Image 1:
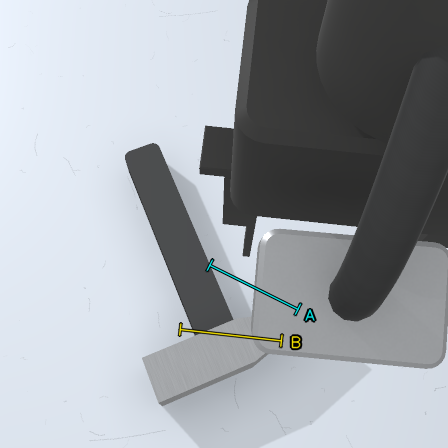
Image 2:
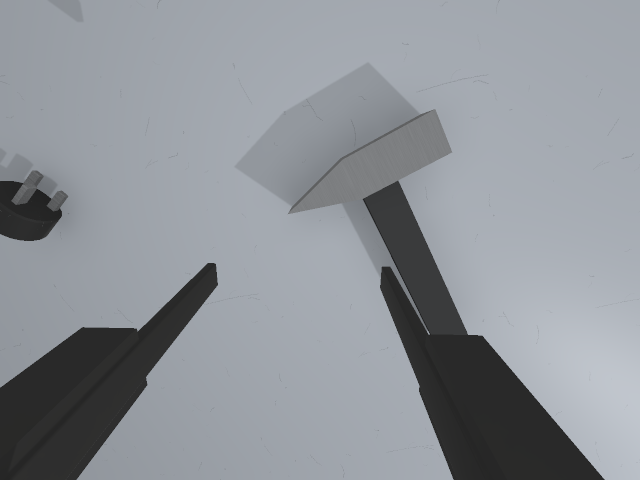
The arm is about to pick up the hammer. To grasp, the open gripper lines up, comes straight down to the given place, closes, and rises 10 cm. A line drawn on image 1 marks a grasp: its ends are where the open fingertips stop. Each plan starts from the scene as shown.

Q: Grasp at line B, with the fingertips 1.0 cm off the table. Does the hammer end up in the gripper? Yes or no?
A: No

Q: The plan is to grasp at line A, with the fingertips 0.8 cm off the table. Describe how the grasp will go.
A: A finger hits the hammer on the way in.

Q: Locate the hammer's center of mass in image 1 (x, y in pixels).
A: (215, 345)
